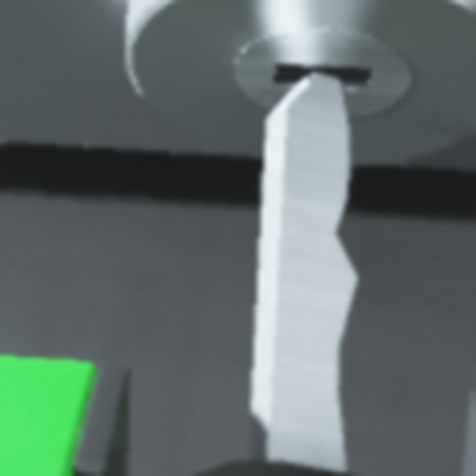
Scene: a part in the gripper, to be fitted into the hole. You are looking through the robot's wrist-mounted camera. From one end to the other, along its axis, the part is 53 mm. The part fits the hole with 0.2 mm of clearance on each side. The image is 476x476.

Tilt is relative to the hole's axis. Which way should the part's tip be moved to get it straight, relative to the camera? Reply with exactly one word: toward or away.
away
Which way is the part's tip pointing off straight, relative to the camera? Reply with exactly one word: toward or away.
toward
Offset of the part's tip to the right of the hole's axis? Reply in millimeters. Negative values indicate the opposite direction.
0
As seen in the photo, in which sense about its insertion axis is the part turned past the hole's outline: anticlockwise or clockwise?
clockwise
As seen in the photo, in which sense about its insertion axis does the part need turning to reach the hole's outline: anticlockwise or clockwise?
anticlockwise
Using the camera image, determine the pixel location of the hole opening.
[322, 75]
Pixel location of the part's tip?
[318, 83]
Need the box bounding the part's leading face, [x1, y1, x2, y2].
[297, 73, 339, 92]
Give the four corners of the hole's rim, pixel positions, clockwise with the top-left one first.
[274, 61], [372, 67], [369, 89], [273, 83]
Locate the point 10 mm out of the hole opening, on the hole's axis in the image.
[315, 205]
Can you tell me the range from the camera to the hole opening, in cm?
15.3 cm
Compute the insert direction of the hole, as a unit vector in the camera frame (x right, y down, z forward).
[0.05, -0.95, 0.29]
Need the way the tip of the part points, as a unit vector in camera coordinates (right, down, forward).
[0.05, -0.98, 0.21]
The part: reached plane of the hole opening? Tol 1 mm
Yes
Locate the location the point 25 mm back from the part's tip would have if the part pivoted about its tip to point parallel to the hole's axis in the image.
[301, 420]
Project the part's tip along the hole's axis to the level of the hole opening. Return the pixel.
[319, 75]
